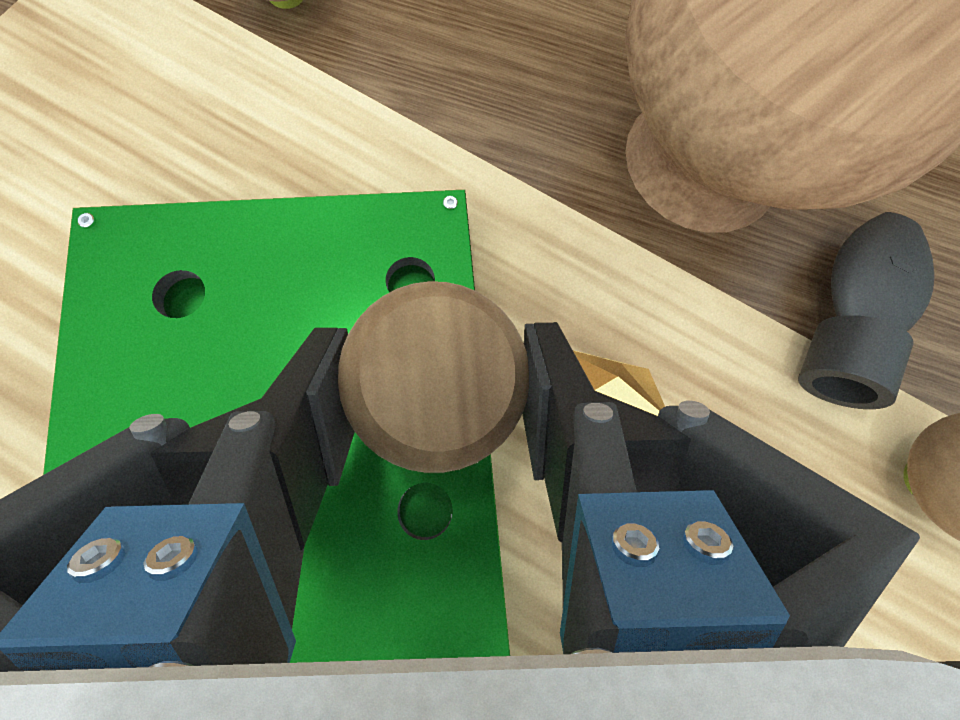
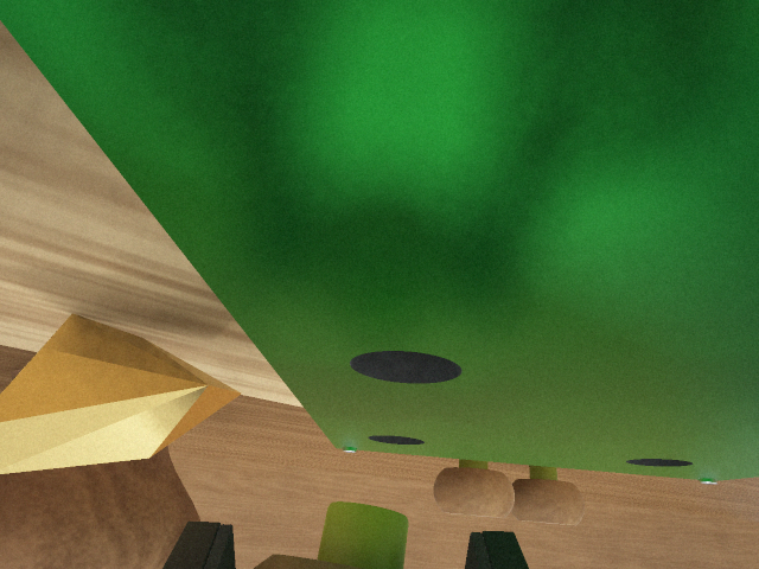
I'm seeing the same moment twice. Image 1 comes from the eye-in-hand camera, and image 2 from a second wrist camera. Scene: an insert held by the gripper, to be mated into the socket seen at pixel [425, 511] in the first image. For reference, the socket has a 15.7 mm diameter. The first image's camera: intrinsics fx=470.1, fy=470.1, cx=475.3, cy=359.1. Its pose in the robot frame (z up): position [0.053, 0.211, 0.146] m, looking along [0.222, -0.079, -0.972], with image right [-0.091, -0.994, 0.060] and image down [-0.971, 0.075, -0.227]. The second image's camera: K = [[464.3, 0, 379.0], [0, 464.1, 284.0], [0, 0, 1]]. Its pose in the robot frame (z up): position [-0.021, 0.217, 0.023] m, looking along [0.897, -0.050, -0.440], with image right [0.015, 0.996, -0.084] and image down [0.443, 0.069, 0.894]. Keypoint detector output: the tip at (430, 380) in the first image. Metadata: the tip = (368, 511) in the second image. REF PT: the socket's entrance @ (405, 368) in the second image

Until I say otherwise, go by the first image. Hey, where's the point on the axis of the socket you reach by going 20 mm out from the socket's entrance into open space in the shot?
(421, 518)
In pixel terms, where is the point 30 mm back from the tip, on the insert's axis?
(438, 373)
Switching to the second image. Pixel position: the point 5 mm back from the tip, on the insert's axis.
(363, 540)
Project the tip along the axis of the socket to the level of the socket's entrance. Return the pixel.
(376, 413)
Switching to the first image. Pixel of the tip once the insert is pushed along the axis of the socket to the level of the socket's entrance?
(432, 392)
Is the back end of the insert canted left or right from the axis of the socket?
Right
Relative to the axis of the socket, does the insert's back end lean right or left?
Right
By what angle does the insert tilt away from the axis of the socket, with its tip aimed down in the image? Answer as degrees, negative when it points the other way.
-7.4
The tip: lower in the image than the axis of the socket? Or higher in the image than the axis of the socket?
Higher
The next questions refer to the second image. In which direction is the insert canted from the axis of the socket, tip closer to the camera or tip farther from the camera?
Farther
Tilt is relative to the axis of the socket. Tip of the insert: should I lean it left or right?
Left.
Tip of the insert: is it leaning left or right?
Right.
